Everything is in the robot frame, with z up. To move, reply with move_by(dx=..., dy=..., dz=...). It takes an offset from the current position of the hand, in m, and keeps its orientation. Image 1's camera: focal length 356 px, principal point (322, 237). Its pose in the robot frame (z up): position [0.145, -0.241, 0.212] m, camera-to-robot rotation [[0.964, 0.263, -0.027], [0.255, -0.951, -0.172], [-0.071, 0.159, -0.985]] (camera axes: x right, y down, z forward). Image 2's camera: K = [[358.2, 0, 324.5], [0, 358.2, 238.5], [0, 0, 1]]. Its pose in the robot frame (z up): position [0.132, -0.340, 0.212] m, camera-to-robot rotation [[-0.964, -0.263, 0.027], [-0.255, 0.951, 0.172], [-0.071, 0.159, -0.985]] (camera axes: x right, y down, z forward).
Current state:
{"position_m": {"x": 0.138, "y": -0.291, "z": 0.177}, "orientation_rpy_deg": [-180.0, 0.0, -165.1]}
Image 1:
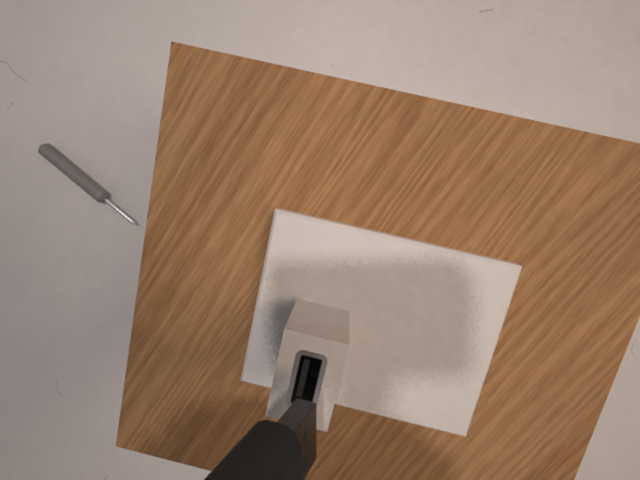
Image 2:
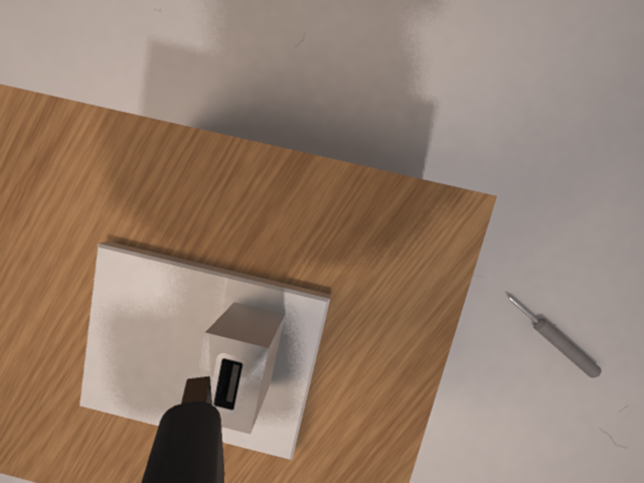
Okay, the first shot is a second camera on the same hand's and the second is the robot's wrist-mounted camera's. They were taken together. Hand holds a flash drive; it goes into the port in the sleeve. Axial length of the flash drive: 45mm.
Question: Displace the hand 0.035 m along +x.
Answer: move_by(dx=0.035, dy=0.000, dz=0.000)
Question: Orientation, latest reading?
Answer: [-180.0, 0.0, -165.1]
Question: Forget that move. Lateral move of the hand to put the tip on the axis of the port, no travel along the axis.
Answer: move_by(dx=-0.002, dy=0.002, dz=0.000)
